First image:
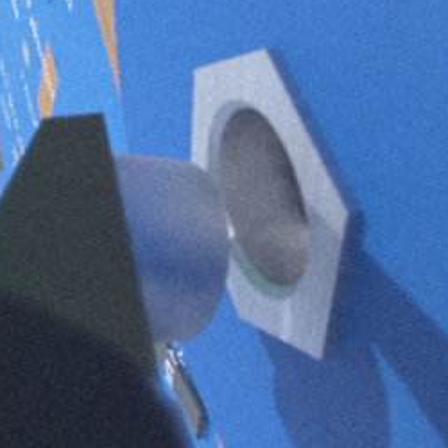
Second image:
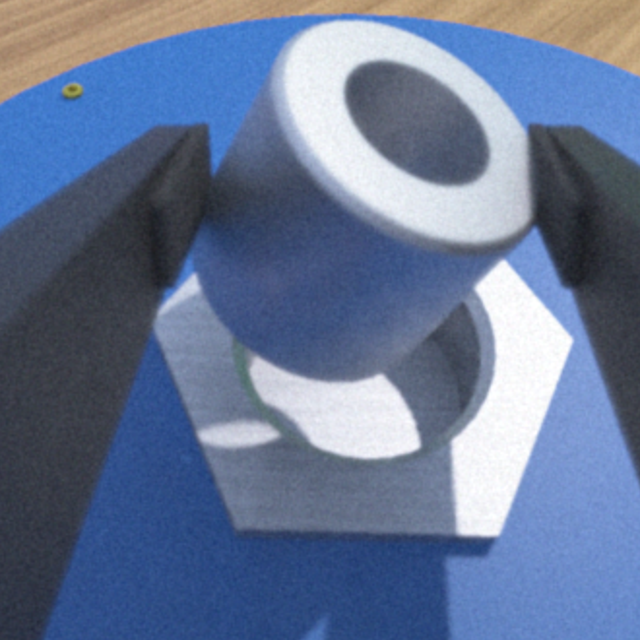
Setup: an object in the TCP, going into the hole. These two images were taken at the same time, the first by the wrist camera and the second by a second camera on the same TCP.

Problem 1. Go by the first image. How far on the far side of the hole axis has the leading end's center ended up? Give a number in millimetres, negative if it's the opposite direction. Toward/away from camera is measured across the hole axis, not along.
+6.2
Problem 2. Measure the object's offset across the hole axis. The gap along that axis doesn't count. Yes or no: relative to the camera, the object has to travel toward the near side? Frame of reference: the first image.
Yes
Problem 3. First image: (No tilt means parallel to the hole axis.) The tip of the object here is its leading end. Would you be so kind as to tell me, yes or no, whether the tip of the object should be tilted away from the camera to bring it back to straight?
No
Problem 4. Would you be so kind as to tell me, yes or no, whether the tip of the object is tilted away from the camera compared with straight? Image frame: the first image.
Yes
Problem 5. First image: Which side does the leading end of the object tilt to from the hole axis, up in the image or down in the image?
Down
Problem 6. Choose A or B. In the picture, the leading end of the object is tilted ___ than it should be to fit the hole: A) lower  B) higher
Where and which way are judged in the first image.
A
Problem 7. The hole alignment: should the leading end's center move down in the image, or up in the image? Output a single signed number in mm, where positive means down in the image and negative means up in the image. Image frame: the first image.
-6.1
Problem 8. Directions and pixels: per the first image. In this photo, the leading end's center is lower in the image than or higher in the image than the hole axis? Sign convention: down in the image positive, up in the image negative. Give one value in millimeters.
+6.1
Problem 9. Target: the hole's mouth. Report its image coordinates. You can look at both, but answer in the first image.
(250,198)
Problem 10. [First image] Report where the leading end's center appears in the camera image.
(175,249)
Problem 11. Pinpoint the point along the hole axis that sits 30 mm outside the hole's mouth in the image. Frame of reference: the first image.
(106,232)
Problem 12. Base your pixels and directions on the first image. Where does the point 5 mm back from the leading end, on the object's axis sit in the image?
(153,248)
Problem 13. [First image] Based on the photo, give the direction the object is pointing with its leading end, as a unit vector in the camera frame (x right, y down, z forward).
[0.88, 0.12, 0.46]
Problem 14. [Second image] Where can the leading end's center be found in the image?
(315,257)
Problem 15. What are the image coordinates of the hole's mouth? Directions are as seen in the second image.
(366,329)
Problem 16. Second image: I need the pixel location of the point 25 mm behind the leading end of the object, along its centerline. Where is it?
(402,141)
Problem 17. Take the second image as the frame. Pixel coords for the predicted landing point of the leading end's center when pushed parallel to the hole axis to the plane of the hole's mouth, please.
(308,323)
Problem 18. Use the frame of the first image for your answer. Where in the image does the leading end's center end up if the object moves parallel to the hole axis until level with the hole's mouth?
(245,231)
